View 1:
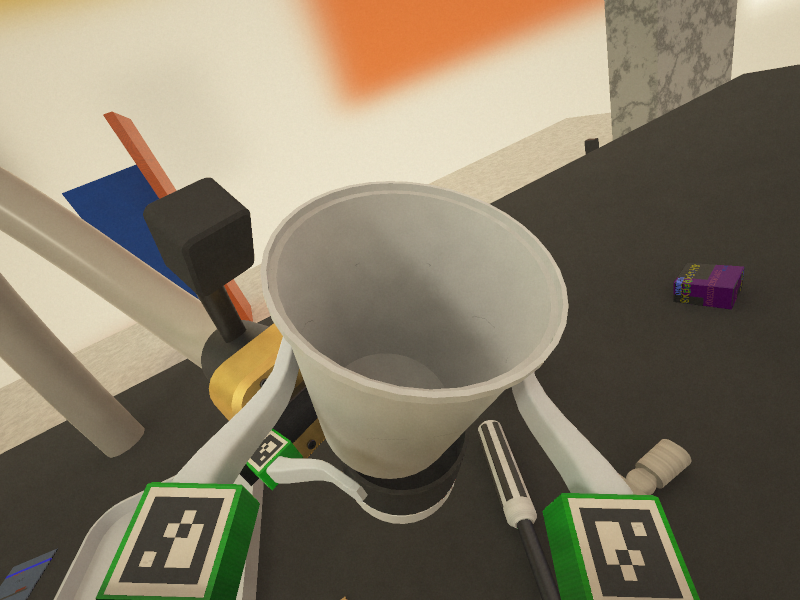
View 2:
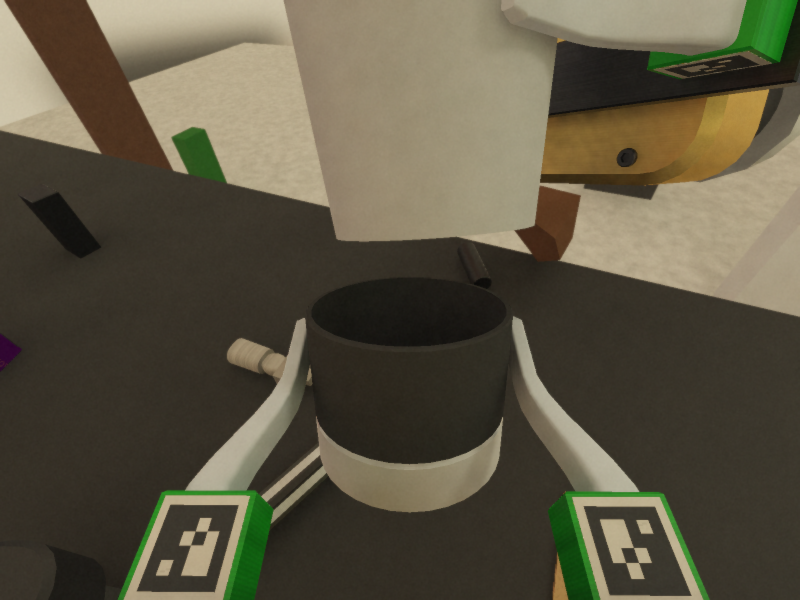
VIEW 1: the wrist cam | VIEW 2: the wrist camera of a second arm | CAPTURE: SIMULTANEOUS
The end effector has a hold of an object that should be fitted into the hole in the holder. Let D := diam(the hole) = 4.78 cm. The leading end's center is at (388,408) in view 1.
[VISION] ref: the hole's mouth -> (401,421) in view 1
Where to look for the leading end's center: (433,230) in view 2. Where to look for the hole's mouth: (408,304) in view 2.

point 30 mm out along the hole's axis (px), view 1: (402,379)
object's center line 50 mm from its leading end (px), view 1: (408,309)
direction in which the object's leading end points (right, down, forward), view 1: [-0.12, 0.66, 0.74]
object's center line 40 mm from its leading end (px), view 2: (422,30)
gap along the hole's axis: 18.5 mm
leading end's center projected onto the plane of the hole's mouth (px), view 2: (431,305)
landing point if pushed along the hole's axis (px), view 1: (389,431)
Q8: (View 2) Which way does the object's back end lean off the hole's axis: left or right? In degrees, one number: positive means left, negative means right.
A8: +3.8
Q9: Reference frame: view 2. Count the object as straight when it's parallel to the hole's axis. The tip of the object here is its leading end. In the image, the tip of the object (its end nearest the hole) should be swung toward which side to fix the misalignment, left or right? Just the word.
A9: left
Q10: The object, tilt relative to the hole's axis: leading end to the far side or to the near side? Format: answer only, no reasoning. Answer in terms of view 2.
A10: near side
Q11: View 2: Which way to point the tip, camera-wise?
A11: Away from the camera.
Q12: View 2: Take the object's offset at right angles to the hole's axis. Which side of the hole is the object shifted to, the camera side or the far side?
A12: The camera side, 1.0 mm.
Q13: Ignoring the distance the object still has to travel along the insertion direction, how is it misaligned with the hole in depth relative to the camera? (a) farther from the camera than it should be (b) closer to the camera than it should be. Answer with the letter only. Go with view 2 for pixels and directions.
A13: b
